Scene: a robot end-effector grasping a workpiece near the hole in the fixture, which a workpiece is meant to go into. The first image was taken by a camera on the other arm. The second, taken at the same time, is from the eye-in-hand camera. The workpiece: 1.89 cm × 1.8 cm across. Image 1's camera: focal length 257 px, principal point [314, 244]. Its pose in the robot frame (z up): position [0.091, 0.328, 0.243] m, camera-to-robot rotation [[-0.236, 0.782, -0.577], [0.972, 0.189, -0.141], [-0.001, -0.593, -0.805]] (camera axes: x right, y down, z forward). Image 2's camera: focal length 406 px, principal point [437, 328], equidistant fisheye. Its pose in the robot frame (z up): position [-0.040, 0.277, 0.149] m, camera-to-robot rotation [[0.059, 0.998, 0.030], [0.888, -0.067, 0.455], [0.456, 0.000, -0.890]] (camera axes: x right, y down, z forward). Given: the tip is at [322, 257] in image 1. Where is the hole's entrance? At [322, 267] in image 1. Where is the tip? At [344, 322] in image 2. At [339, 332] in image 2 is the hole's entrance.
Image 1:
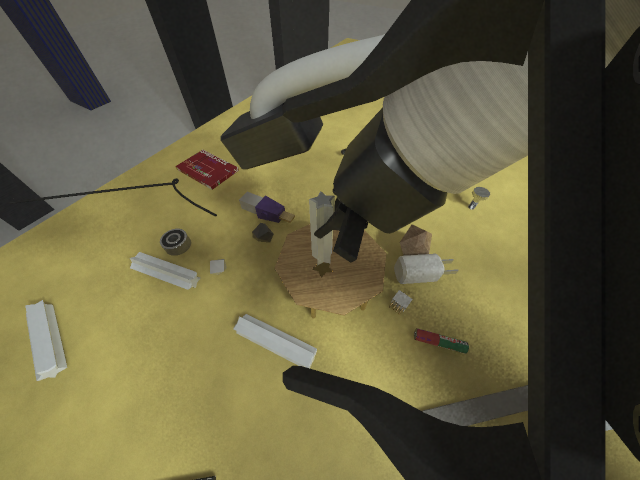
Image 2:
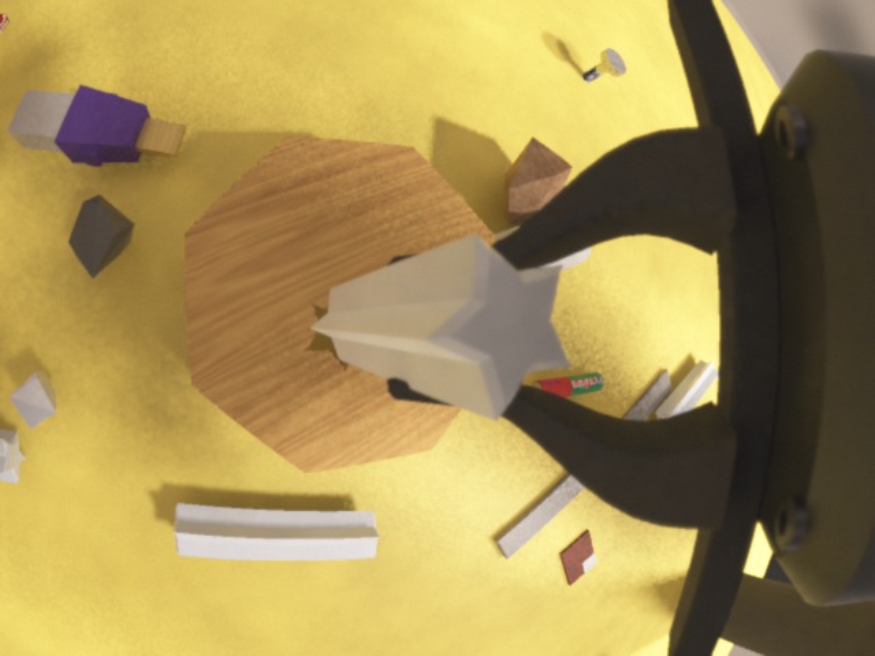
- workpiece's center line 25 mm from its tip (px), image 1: [322, 241]
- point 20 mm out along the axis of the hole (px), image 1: [323, 255]
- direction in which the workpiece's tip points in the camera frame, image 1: [0.02, 0.59, 0.81]
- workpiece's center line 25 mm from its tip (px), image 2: [371, 323]
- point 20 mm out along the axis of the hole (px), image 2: [357, 333]
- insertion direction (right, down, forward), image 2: [-0.46, 0.00, 0.89]
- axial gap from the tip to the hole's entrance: 12.1 mm
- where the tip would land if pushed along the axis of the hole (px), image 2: [335, 323]
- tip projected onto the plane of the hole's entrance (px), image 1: [322, 264]

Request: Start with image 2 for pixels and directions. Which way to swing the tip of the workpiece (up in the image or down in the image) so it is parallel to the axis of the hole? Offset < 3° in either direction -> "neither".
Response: neither

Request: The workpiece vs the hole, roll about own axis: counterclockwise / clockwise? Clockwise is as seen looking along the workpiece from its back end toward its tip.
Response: clockwise

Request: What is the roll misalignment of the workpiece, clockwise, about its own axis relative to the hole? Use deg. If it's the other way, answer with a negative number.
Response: 19

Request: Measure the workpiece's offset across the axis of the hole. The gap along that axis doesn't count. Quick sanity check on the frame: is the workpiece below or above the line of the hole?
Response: Above

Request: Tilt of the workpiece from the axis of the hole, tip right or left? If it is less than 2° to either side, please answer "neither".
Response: neither
